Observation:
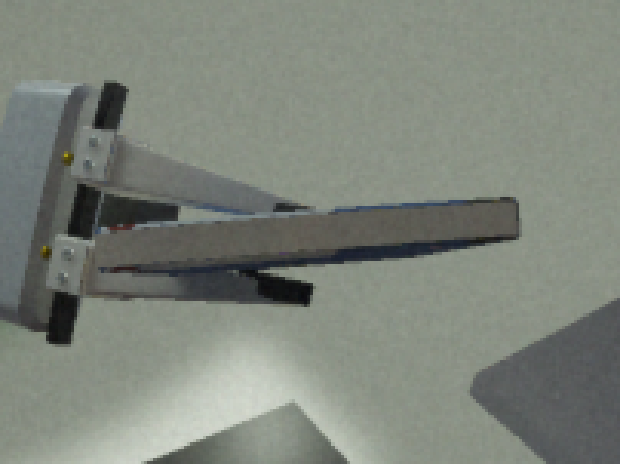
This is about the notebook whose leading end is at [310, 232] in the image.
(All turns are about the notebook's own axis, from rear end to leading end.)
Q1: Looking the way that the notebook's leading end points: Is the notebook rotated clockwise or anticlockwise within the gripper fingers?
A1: Clockwise
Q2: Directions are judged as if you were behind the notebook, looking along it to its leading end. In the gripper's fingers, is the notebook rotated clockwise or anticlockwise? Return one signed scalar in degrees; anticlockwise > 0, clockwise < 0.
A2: -17
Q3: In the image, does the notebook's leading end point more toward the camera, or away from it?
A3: Toward
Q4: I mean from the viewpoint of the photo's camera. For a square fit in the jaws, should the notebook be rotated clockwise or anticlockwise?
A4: Clockwise
